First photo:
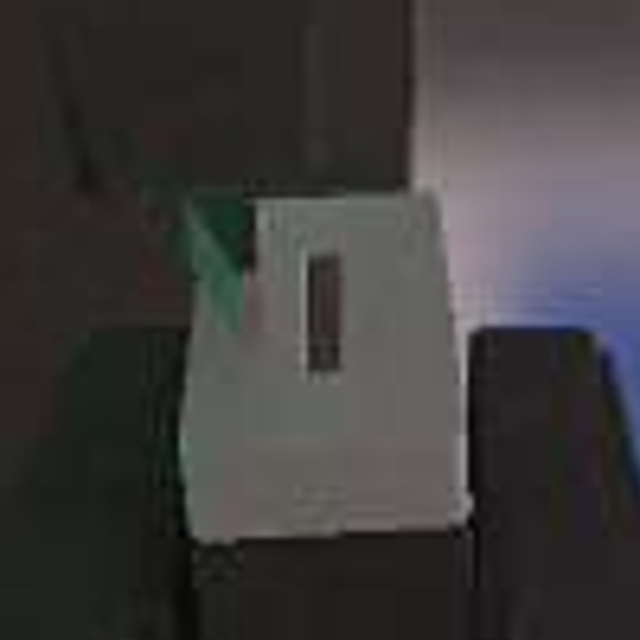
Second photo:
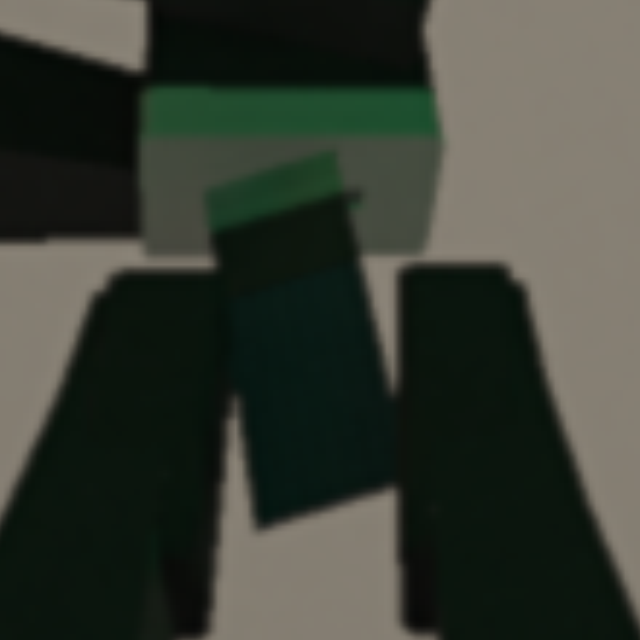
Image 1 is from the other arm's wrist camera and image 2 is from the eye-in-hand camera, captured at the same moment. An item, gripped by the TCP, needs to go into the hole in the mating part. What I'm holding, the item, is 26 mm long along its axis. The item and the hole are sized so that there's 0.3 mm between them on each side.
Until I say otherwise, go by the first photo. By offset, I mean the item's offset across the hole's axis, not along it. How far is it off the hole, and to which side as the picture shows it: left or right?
5 mm to the left
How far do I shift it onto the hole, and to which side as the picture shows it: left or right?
5 mm to the right
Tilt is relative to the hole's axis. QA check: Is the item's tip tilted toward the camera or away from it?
The tip is tilted 6° toward the camera.
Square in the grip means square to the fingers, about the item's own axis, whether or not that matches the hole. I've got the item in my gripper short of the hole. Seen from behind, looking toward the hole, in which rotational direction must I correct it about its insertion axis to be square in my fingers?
Clockwise
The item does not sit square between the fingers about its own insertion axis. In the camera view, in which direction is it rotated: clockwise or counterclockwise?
Counterclockwise
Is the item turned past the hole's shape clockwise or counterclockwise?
counterclockwise
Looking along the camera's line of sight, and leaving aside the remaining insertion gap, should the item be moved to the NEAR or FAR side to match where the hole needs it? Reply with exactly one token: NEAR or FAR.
FAR
